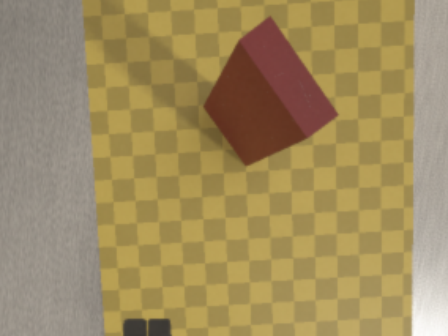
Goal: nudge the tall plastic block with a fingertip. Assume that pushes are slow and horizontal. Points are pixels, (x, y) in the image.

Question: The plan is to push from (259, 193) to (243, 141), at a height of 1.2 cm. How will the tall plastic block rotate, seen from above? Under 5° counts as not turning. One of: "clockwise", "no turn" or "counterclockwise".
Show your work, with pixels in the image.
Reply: In the image, it goes mostly up.
The center of mass is at (255, 109). Projected to the push's height, it's at (238, 125).
The push's line passes through the center of mass.
Pushing up, through the center of mass, slides it with almost no turn.
Answer: no turn
